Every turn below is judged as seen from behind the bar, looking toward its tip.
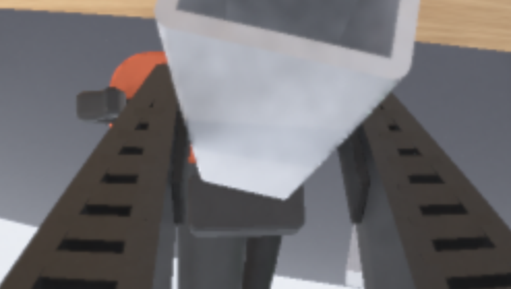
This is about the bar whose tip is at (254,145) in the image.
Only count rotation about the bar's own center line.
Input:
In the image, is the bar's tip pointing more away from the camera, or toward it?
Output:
Away
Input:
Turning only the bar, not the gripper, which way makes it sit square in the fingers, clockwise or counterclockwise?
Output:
Counterclockwise
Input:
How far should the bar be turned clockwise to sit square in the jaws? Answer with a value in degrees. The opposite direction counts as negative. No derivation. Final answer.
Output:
-12.9
